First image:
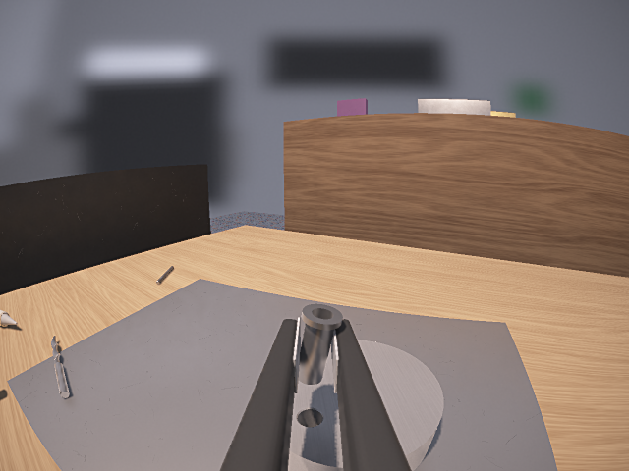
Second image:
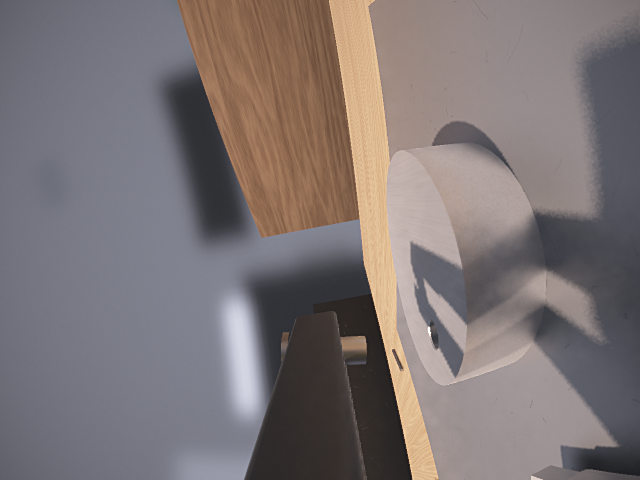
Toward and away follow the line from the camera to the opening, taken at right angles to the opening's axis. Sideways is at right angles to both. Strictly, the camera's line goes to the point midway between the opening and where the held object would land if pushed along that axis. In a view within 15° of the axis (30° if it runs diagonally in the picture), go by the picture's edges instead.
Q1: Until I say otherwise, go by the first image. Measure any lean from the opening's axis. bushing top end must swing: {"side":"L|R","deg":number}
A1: {"side":"L","deg":10}
